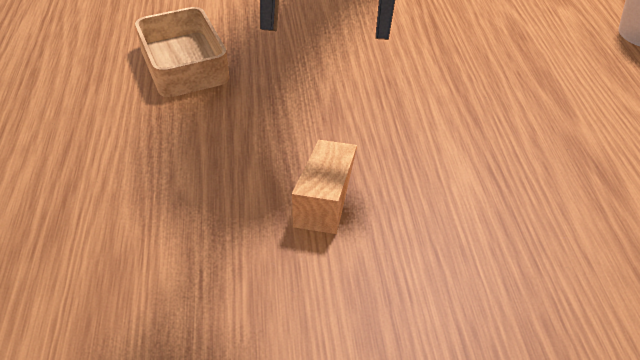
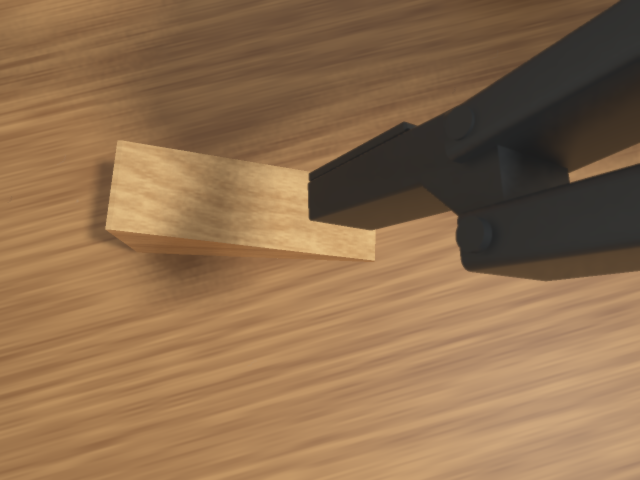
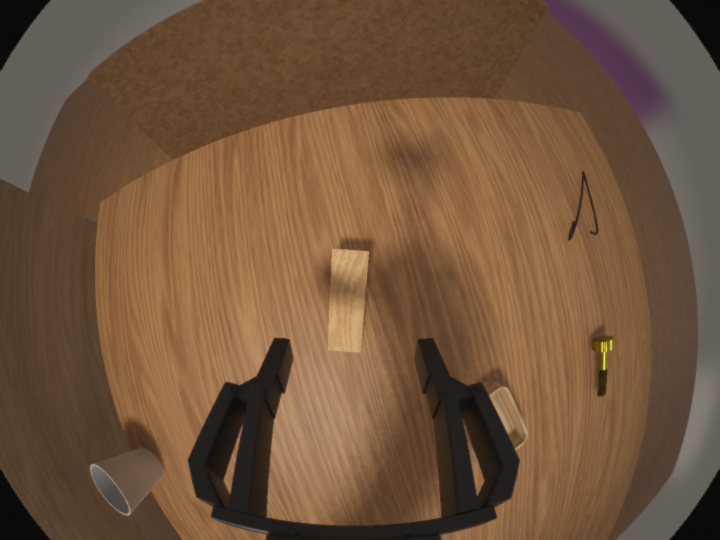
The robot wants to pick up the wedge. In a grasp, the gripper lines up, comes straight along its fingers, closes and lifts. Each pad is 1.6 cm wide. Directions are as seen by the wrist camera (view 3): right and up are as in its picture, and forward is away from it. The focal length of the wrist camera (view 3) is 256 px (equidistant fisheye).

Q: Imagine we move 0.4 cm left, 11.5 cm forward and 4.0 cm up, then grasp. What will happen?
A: It's held firmly, and lifts cleanly.

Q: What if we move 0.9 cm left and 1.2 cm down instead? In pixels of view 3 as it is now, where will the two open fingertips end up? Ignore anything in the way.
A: [279, 367] and [400, 369]

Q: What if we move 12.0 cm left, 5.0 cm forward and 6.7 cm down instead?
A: [192, 387] and [258, 399]
